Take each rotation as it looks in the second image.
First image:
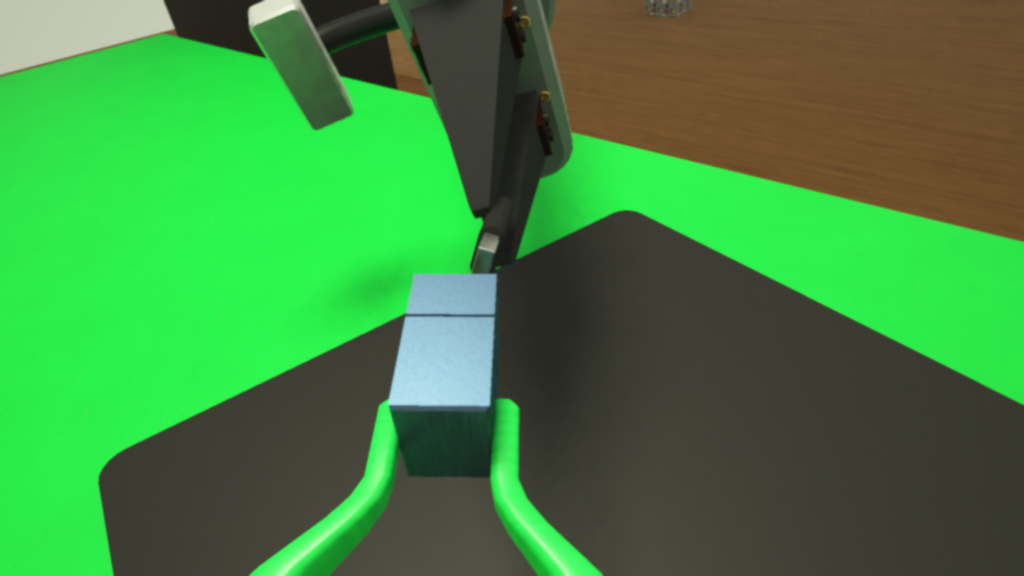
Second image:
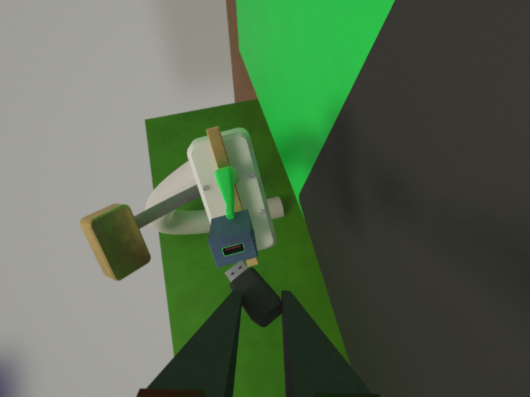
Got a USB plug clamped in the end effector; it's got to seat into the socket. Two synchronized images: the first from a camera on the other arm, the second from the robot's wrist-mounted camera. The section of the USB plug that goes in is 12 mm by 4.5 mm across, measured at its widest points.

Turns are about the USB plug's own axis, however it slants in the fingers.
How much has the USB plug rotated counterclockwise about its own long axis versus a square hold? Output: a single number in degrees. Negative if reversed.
32
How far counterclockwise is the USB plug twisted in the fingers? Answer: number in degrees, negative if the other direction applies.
32
